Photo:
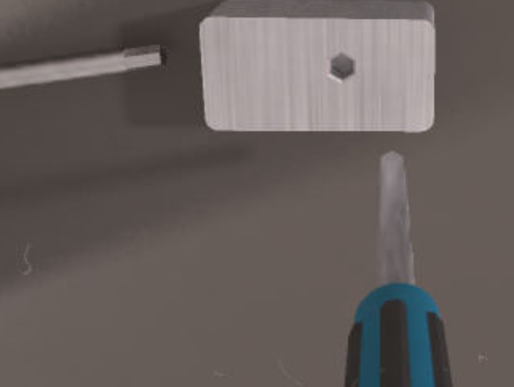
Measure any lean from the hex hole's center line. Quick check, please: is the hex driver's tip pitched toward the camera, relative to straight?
No

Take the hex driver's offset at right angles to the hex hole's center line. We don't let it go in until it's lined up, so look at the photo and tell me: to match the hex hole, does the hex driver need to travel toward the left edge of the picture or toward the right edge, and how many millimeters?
Toward the left edge, 18 mm

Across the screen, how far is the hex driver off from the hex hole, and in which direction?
18 mm to the right

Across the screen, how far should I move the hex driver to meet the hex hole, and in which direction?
18 mm to the left

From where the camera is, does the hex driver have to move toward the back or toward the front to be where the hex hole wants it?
front
